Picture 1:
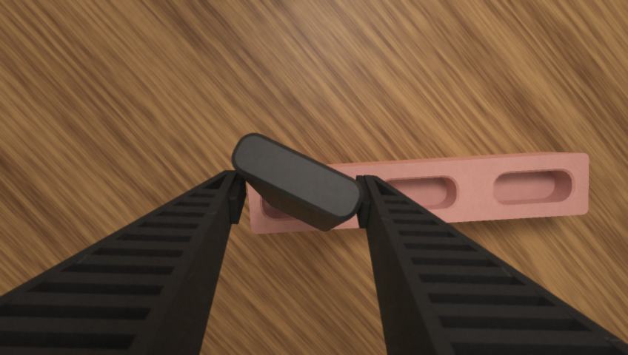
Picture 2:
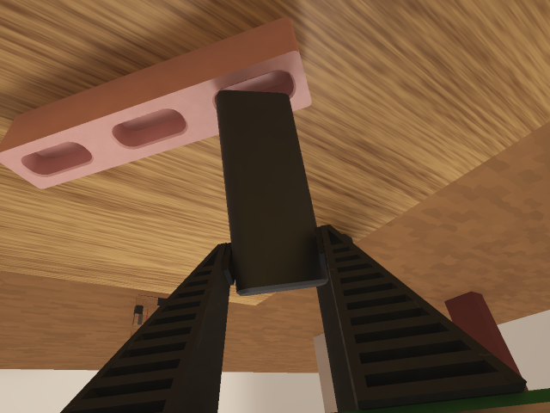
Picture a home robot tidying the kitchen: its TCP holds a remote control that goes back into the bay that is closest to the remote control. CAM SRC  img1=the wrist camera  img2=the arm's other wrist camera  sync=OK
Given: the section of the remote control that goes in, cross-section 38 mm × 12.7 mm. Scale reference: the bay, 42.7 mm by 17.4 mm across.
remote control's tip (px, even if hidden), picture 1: x=301, y=207
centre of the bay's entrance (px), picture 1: x=301, y=201
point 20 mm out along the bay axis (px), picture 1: x=301, y=207
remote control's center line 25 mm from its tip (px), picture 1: x=301, y=202
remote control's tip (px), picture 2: x=252, y=98
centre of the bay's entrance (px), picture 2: x=254, y=95
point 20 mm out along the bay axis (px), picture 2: x=256, y=120
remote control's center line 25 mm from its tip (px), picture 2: x=259, y=139
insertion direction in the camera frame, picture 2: [-0.10, -0.81, 0.58]
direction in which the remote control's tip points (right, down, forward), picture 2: [-0.15, -0.92, 0.36]
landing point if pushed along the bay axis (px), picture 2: x=252, y=91
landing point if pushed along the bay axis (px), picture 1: x=301, y=205
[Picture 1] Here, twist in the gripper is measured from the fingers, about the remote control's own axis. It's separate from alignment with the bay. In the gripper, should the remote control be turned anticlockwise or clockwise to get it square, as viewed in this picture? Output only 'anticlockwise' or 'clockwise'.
anticlockwise
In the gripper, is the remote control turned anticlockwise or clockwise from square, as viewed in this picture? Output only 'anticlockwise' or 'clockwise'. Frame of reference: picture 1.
clockwise
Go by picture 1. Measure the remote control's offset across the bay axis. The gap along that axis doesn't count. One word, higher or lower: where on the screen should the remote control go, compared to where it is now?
higher
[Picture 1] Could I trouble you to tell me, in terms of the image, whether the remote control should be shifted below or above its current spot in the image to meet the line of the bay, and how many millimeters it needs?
Above, 2.3 mm
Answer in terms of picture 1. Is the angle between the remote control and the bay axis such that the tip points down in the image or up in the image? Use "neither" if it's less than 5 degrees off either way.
down
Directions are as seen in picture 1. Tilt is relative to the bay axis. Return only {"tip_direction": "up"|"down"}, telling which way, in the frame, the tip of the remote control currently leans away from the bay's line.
{"tip_direction": "down"}
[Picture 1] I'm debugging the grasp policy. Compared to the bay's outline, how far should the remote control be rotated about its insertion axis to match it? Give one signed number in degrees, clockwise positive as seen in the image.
-30°
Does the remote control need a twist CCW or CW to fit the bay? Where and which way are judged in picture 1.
It needs a 30° twist CCW.
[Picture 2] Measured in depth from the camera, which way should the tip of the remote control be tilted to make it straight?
Away from the camera
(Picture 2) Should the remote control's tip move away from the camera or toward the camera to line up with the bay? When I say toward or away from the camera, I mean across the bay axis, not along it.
away
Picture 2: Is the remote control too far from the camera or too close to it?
Too close to the camera, by 2.2 mm.
